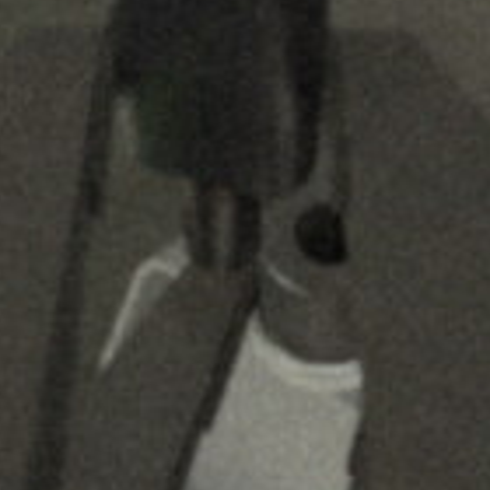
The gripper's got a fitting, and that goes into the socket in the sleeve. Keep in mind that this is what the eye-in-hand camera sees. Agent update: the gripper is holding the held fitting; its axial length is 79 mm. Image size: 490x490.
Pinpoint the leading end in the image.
[223, 243]
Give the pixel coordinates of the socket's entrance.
[330, 233]
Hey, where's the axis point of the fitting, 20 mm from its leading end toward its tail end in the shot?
[220, 127]
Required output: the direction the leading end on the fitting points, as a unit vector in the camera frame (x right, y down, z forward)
[-0.02, 0.64, 0.77]
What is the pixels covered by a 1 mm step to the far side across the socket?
7.4
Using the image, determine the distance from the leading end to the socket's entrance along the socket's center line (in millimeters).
9.5
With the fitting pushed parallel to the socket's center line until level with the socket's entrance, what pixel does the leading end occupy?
[227, 284]
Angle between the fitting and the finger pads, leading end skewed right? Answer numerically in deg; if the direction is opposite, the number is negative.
+1
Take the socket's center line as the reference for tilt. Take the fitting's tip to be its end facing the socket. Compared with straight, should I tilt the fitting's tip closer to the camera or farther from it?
Farther from the camera.
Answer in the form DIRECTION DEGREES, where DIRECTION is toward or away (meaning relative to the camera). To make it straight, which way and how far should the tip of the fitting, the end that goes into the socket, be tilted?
away 5
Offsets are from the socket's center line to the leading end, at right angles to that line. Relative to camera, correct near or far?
Far
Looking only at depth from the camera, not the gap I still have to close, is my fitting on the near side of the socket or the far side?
It's on the near side.
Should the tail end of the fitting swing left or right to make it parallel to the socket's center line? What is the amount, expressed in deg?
2° left
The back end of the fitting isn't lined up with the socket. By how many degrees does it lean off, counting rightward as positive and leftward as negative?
+2°
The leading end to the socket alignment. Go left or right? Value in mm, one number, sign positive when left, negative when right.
-12.1
